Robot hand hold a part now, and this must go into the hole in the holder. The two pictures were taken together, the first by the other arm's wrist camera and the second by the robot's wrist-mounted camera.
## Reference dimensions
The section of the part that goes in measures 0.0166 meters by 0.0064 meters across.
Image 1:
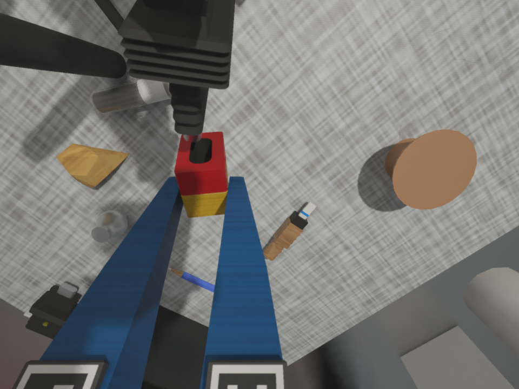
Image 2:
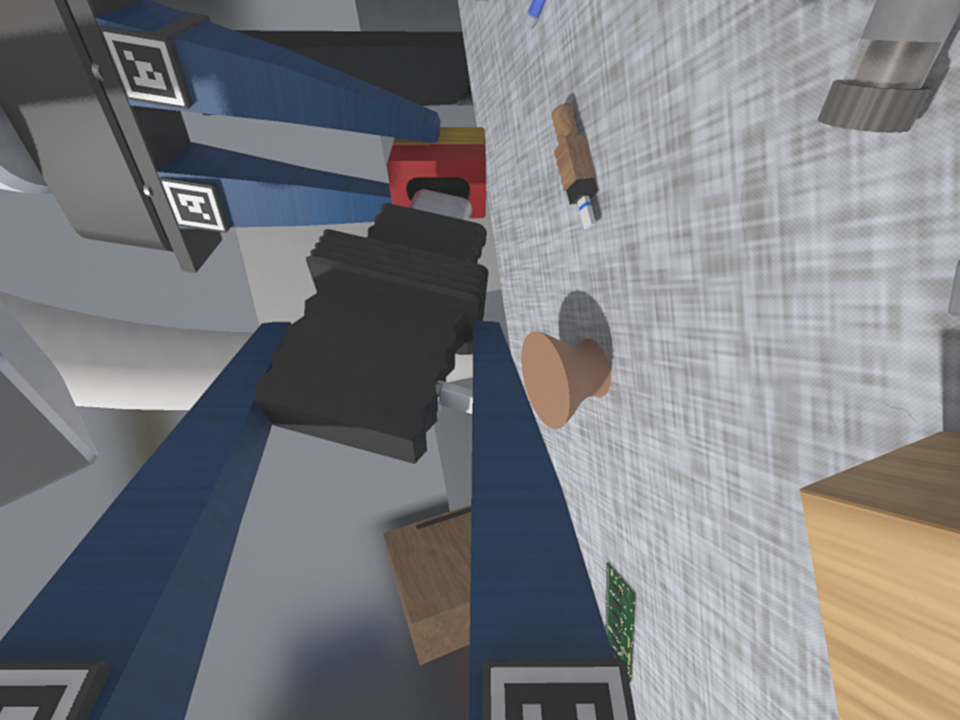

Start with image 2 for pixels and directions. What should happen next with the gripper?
Swing the part's back end 13° to the right and 11° nearer to the camera, pivoting on its tip. Roll it 5° anticlockwise, as seen from its back end. Shift the part 2 mm to the left and 1 mm further from the camera. Then push it straight in.

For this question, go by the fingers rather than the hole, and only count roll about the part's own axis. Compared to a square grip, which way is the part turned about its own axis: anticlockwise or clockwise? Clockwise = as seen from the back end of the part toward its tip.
Clockwise
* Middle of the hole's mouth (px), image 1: (201, 149)
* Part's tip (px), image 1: (194, 127)
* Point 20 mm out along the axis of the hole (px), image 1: (191, 100)
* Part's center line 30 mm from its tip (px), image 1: (189, 46)
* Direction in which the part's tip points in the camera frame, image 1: [-0.17, 0.55, 0.82]
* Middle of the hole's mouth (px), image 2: (438, 191)
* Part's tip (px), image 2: (443, 202)
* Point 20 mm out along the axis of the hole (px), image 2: (434, 228)
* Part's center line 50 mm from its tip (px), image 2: (379, 343)
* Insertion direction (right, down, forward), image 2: [0.00, -0.74, 0.67]
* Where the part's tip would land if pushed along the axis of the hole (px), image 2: (445, 187)
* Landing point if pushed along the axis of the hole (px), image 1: (198, 147)

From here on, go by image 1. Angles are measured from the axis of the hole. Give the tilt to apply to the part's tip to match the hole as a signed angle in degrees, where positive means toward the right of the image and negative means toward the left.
+6°
